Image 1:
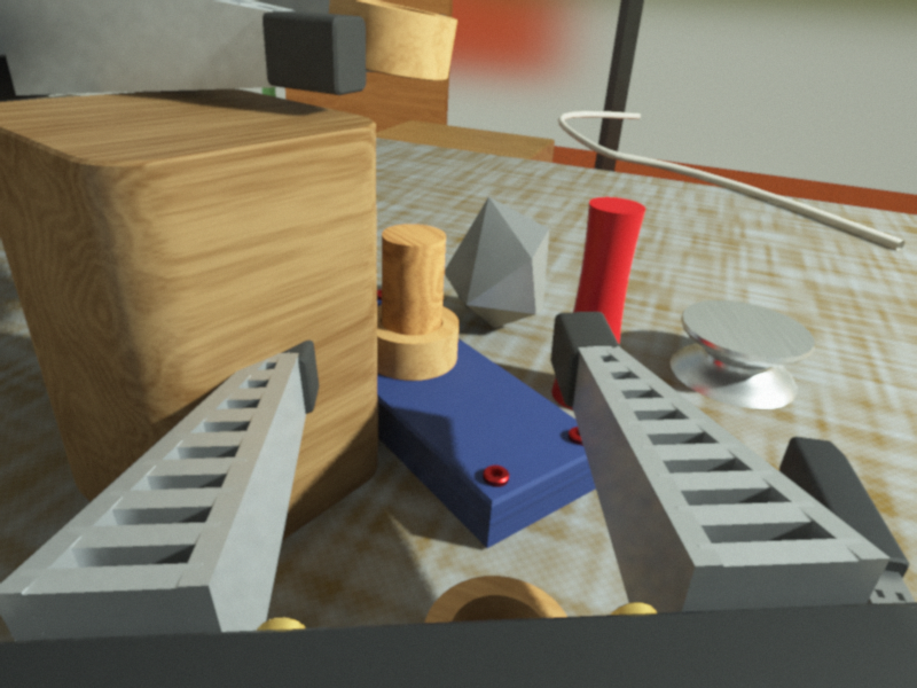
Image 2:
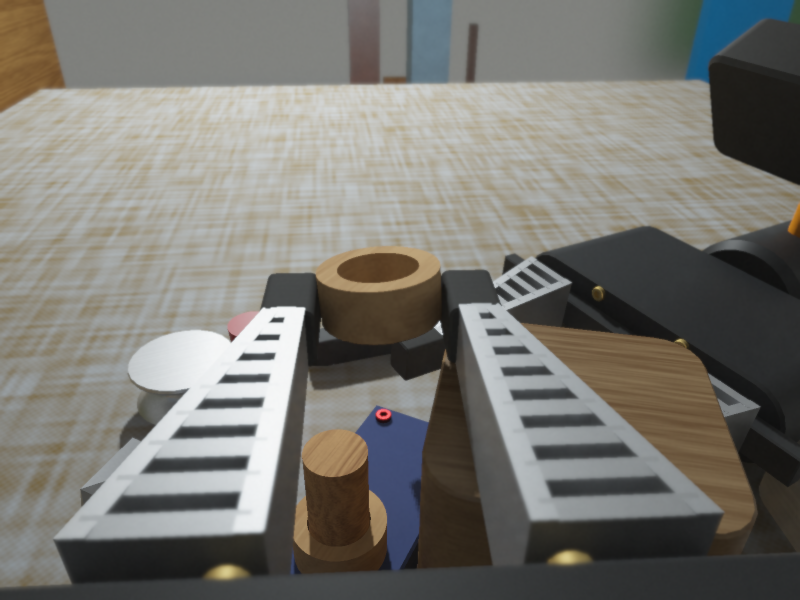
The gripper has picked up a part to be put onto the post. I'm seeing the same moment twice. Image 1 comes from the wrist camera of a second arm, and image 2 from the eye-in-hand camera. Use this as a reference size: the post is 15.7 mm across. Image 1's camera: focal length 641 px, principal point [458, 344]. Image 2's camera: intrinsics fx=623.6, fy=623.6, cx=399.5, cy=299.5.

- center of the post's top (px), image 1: [413, 234]
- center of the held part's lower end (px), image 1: [387, 66]
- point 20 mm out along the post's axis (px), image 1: [415, 151]
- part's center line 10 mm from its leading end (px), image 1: [394, 12]
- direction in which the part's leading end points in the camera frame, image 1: [-0.19, 0.86, 0.47]
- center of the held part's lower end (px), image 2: [382, 316]
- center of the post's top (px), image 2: [335, 452]
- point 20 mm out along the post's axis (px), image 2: [331, 386]
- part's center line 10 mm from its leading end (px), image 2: [378, 271]
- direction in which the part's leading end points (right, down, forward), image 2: [0.06, 0.91, 0.41]
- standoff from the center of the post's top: 38.7 mm
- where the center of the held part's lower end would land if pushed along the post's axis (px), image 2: [382, 454]
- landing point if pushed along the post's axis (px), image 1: [386, 247]
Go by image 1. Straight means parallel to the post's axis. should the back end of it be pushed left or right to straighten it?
left
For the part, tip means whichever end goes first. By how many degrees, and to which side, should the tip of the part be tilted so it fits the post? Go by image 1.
8° to the right
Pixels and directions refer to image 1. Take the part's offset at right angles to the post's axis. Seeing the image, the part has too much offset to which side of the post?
The left
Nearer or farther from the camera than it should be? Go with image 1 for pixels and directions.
nearer
